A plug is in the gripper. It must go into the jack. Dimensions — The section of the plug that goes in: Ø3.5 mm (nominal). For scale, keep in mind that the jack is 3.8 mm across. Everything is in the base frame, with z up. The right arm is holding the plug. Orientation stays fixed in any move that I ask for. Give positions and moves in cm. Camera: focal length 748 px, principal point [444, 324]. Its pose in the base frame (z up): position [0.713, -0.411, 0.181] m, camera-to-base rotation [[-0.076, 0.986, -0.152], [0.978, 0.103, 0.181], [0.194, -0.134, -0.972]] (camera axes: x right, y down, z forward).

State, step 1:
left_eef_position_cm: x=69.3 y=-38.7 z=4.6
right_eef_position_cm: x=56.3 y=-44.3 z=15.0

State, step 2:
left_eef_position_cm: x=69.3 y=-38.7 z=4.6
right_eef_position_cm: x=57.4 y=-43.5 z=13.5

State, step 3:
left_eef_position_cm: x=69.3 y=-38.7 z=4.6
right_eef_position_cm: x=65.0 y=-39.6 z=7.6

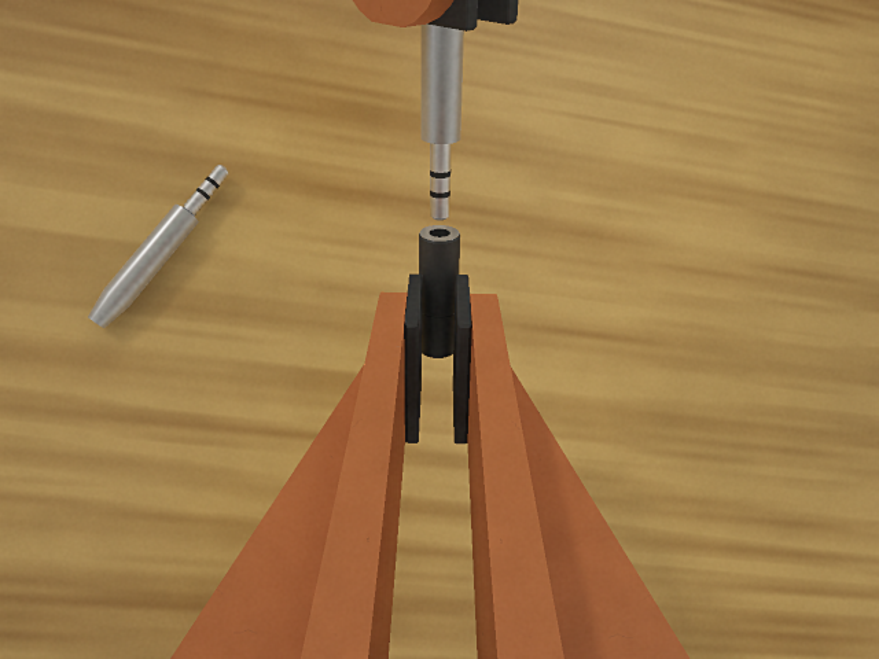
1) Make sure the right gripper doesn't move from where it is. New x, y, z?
x=65.0 y=-39.6 z=7.6
